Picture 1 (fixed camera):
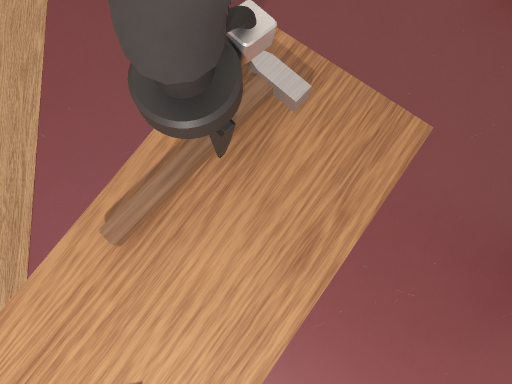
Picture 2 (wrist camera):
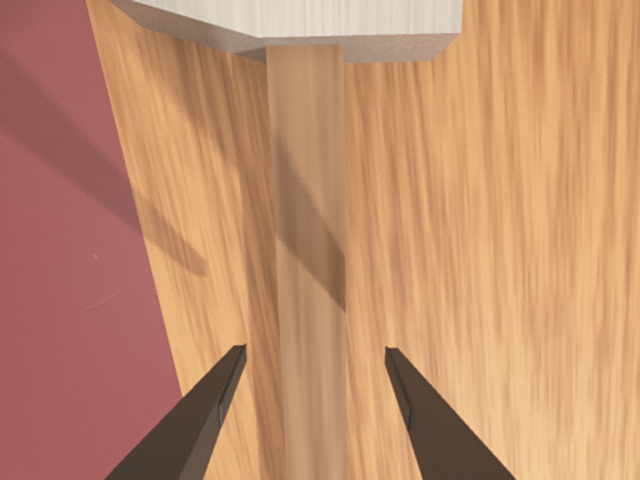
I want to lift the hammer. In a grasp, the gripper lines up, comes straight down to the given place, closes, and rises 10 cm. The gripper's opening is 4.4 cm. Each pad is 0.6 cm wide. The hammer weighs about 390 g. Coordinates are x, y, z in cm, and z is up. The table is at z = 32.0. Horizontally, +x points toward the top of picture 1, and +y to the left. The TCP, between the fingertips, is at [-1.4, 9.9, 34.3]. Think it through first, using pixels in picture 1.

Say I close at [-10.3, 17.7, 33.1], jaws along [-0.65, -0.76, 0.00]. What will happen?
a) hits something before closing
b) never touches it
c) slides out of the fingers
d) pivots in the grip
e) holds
Open fingertips: [106, 216] and [138, 245]
Their height above the table: 1.1 cm
Way in: clear.
The fingers overlap it by 0.7 cm from their tips.
Width at the pads: 2.1 cm
Once gripped, the pads press on it head-on.
Weight: about 390 g
Center of mass: [264, 87], 20.6 cm horizontally from the middle of where it's gripped
That's more twist than the pads can resist.
Answer: d
